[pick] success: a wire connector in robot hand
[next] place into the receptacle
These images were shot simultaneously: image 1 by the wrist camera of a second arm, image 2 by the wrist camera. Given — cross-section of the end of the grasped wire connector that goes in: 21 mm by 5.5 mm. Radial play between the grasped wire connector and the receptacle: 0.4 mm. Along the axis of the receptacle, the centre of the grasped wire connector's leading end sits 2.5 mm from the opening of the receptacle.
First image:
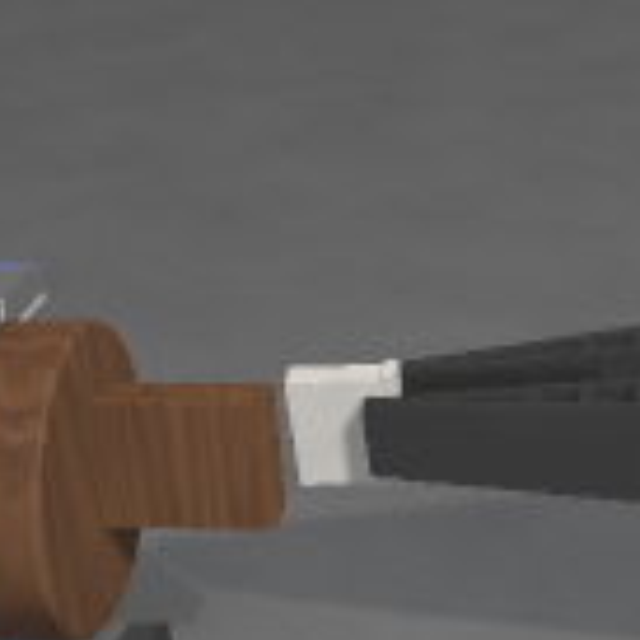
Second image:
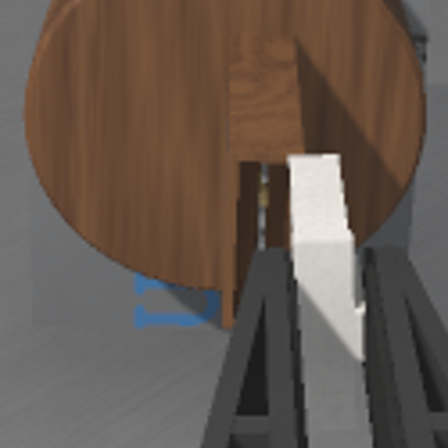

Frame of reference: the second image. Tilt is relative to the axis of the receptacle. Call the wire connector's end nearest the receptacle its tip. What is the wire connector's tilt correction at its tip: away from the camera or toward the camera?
The tip needs 3° toward the camera.
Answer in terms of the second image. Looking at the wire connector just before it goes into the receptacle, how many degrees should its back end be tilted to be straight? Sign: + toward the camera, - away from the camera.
-3°
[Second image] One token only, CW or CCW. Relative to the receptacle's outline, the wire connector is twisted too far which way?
CCW
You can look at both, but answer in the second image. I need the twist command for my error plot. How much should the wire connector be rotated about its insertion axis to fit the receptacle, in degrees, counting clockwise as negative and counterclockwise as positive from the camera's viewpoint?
-4°
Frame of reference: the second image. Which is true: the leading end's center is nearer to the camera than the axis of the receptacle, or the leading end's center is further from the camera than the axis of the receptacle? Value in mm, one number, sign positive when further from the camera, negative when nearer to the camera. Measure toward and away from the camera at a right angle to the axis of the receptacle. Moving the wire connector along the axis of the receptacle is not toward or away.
-2.2
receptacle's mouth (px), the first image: [275, 457]
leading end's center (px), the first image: [294, 426]
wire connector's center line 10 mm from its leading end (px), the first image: [349, 424]
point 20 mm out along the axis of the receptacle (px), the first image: [387, 457]
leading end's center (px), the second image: [315, 235]
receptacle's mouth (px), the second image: [262, 242]
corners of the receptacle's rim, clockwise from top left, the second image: [238, 161], [293, 163], [284, 320], [232, 319]
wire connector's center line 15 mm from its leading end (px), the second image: [322, 311]
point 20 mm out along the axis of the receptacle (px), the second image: [265, 353]
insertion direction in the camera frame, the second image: [-0.01, -0.35, 0.94]
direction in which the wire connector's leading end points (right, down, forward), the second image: [-0.01, -0.31, 0.95]
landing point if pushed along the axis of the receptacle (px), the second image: [314, 223]
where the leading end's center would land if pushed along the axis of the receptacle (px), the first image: [280, 426]
